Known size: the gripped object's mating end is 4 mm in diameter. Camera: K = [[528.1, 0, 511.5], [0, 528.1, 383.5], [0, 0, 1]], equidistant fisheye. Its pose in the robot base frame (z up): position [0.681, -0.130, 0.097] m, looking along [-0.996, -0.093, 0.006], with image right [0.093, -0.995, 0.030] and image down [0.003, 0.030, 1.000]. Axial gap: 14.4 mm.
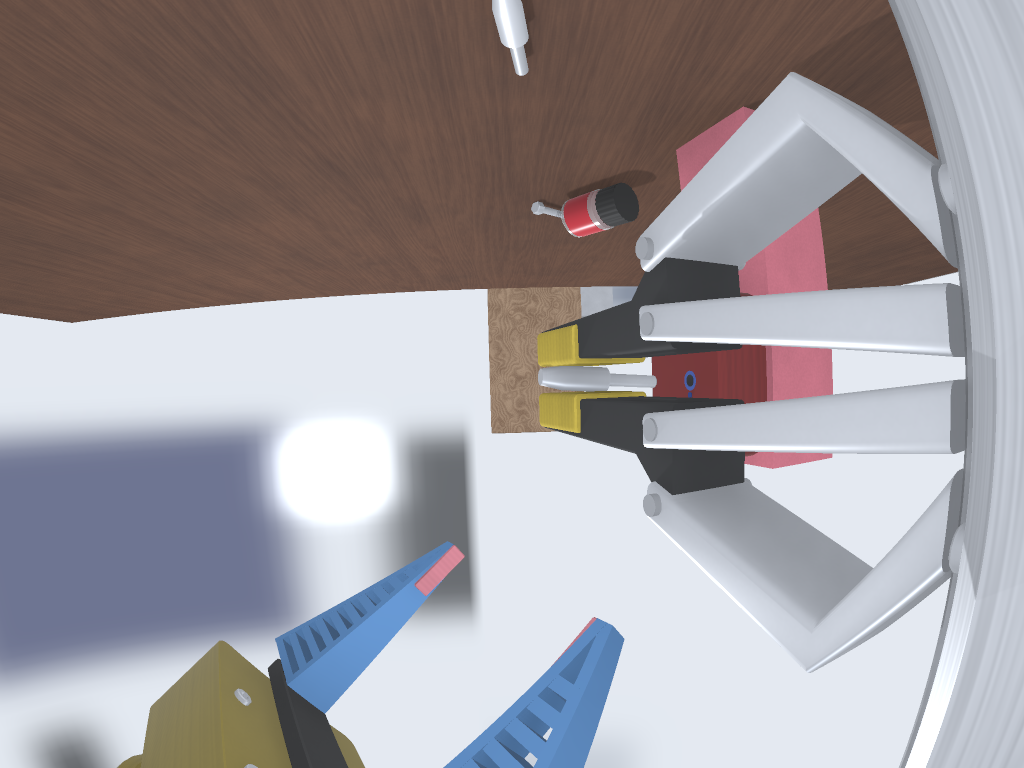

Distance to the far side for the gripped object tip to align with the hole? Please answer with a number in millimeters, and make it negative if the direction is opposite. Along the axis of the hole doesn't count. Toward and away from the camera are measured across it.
0

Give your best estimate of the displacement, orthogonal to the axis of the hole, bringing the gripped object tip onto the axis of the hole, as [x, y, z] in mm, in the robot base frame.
[0.0, 0.0, 0.0]

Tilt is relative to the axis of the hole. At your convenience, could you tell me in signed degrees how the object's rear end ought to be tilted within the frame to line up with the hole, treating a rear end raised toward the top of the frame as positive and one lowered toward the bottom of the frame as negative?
-4°

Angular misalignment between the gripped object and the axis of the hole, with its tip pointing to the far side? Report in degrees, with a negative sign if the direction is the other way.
-2

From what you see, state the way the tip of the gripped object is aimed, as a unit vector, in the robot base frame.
[-0.16, -0.98, 0.07]
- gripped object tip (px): (654, 381)
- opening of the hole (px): (690, 380)
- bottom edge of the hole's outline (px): (690, 386)
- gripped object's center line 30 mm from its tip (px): (569, 378)
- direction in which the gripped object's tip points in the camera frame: [0.97, 0.04, 0.25]
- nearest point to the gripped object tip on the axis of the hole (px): (654, 381)
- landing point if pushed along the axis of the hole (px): (690, 380)
